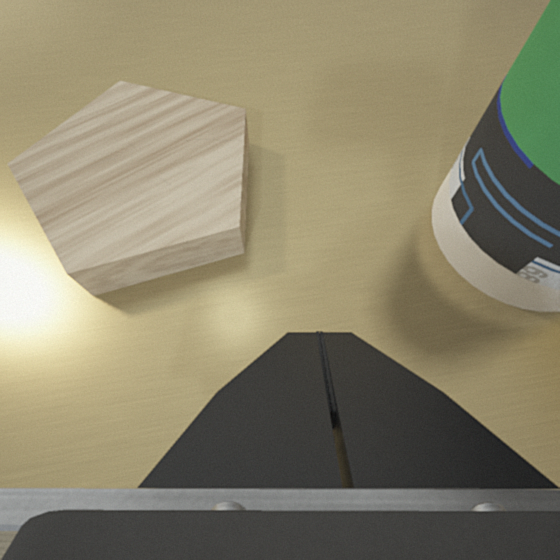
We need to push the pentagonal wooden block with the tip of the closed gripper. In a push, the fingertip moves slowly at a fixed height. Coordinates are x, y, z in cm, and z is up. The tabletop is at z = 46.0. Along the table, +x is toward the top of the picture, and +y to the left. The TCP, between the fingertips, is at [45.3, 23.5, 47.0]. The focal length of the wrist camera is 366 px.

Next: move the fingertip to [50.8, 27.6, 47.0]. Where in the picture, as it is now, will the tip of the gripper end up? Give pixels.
[191, 180]

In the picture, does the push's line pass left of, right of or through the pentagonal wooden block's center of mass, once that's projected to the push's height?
Right of it

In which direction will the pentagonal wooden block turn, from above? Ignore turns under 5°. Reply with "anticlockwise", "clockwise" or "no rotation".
anticlockwise
